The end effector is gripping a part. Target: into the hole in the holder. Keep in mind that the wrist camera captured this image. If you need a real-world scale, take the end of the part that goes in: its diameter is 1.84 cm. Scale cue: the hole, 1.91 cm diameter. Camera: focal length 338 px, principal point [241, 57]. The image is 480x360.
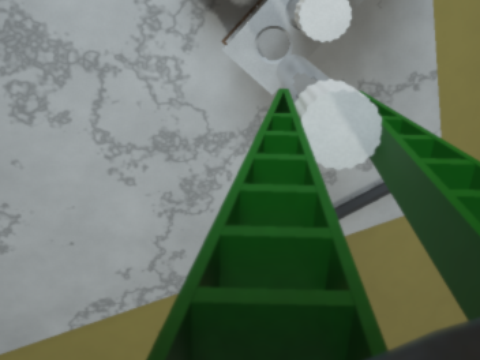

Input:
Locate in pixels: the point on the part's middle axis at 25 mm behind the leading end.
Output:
[302, 82]

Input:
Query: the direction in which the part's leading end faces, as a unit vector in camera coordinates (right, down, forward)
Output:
[0.00, -0.15, 0.99]

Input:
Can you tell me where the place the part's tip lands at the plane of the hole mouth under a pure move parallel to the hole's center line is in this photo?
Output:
[288, 63]

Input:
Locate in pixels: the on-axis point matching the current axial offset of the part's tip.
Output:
[277, 51]

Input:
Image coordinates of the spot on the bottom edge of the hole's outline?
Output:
[273, 61]

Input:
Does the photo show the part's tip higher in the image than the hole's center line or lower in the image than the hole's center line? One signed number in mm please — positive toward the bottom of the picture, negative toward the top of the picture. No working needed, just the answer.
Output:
11.0

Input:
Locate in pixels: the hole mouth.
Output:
[273, 45]

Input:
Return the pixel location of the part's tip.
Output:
[293, 71]

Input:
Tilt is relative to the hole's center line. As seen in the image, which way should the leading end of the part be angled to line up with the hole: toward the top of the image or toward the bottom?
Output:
top

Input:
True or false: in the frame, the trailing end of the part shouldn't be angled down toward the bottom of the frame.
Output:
False

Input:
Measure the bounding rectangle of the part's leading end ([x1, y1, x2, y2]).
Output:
[277, 56, 309, 87]

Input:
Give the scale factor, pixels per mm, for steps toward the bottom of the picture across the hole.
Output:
1.7

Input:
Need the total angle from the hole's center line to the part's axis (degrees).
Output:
1.7
